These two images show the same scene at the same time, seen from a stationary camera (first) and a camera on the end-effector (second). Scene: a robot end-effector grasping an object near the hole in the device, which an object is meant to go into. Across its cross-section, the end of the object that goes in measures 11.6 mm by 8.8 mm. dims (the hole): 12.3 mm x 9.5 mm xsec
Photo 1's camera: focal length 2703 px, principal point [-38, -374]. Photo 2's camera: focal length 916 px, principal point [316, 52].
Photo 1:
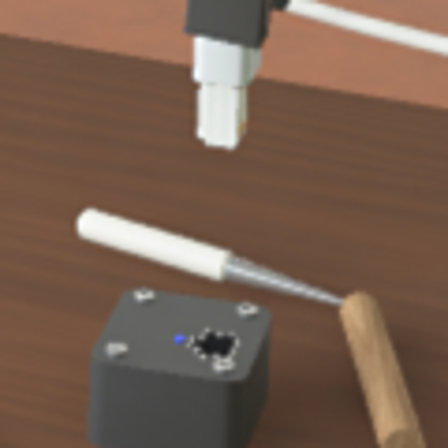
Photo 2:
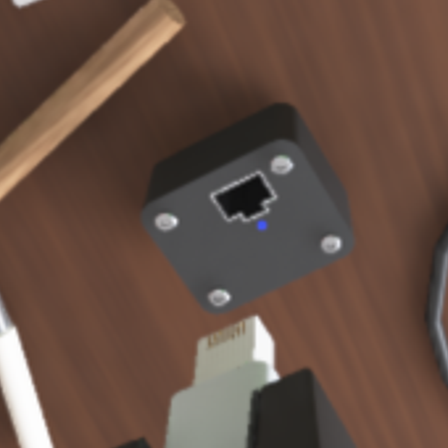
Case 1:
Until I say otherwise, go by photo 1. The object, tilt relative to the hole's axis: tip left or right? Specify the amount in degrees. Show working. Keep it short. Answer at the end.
Tip at [225, 137]
20 mm back along its center line: [229, 51]
If it were straight, that would be at [229, 51]
The difference has a component of 0.0 px right
At about 4.55 px/mm, that's 0.0 / 4.55 = 0.0 mm
Its rear end leans asin(0.0 / 20) = 0° that way
=> 0°
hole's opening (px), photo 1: [217, 345]
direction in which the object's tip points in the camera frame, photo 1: [-0.03, 0.98, 0.18]
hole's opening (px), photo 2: [243, 196]
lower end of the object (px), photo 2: [235, 339]
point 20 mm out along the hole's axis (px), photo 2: [240, 245]
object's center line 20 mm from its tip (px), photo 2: [231, 422]
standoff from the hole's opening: 49.1 mm
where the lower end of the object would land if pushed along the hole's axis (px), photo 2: [243, 199]
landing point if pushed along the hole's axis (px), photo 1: [214, 344]
